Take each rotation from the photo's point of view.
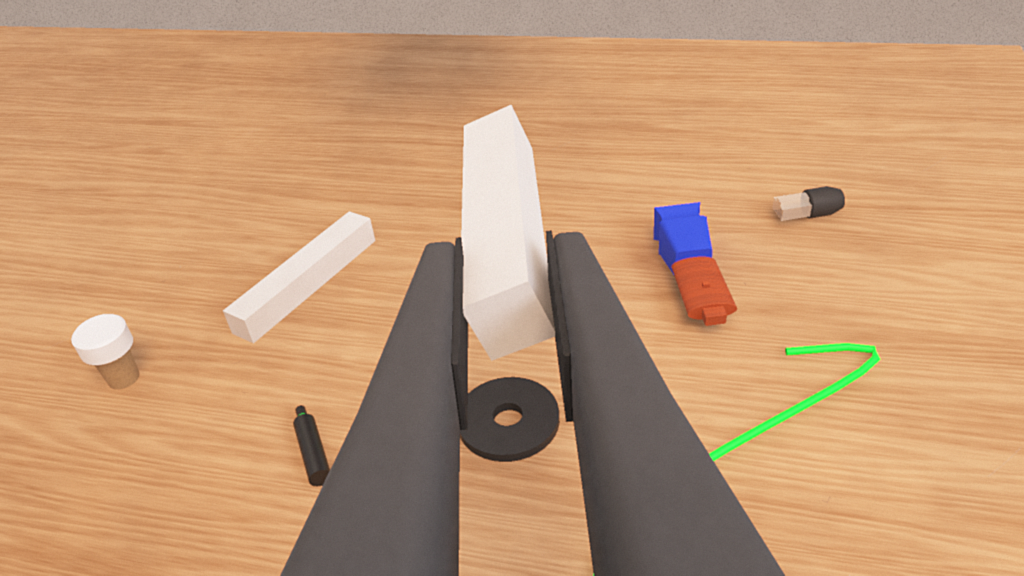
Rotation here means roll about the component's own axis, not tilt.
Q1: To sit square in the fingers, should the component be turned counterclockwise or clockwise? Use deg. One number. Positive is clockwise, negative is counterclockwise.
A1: 21
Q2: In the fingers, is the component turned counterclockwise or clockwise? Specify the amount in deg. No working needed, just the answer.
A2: 21° counterclockwise
